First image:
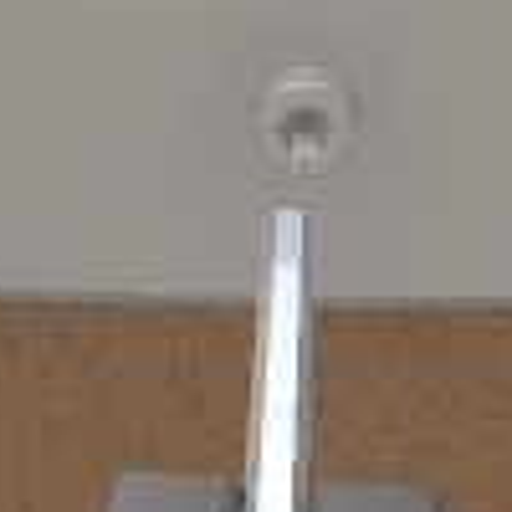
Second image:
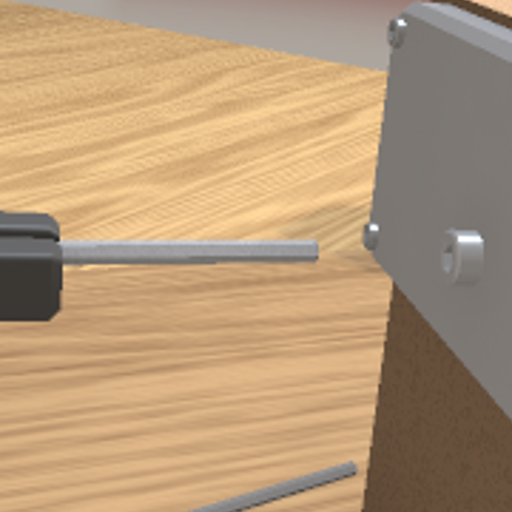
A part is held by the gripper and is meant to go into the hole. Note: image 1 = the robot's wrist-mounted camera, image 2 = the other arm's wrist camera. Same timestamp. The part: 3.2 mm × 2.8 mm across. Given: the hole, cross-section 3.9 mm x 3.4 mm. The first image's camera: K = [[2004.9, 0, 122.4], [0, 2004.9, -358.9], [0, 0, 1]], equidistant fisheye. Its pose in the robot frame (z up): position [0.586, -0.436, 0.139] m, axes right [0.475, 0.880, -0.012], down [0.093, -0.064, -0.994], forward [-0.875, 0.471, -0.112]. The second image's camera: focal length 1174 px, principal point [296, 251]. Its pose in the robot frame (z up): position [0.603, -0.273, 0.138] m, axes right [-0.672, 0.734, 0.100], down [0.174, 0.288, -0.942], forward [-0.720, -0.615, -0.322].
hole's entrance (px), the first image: [305, 132]
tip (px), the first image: [289, 228]
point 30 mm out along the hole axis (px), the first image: [297, 305]
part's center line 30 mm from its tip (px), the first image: [276, 468]
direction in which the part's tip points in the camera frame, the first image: [0.10, -0.14, 0.99]
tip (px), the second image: [316, 251]
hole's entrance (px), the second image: [447, 257]
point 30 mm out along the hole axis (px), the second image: [237, 253]
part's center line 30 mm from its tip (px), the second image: [95, 252]
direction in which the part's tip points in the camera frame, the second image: [0.97, -0.01, 0.24]
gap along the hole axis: 19 mm
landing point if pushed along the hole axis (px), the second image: [445, 253]
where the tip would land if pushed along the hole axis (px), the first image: [294, 128]
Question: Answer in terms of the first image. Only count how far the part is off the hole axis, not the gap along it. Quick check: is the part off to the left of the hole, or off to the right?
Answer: It's off to the left.
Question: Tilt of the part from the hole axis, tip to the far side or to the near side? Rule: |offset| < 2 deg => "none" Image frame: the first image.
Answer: none
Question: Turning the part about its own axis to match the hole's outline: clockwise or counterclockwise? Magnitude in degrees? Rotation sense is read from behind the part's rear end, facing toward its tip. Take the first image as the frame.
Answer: Can't tell exactly from this view: probably between 5 deg clockwise and 26 deg counterclockwise. I'd look again from closer, or from another side.
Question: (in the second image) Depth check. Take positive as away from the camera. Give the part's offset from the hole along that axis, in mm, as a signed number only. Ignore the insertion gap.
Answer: +1
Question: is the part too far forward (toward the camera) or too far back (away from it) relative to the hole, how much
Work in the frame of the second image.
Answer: too far back, 1 mm
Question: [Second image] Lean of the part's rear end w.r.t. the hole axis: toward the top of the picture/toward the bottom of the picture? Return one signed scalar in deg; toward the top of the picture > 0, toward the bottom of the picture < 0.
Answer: -1
